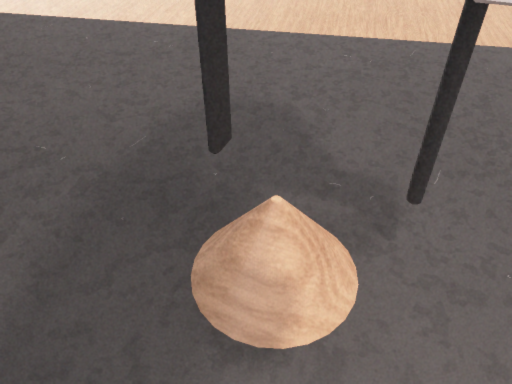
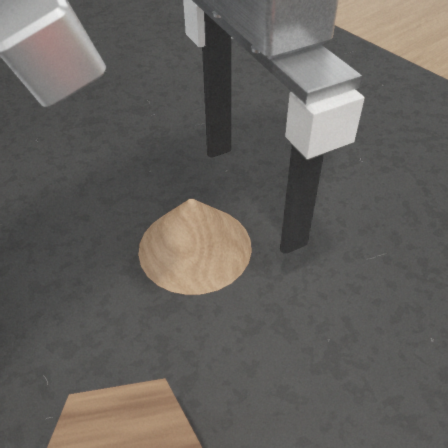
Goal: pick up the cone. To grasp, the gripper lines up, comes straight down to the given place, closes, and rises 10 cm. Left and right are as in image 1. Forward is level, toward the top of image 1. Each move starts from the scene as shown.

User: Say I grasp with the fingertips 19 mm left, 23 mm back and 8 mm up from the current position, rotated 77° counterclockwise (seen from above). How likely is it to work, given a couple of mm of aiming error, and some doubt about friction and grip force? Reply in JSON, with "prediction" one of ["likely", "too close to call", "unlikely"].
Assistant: {"prediction": "unlikely"}

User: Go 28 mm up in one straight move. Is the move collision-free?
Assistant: Yes.
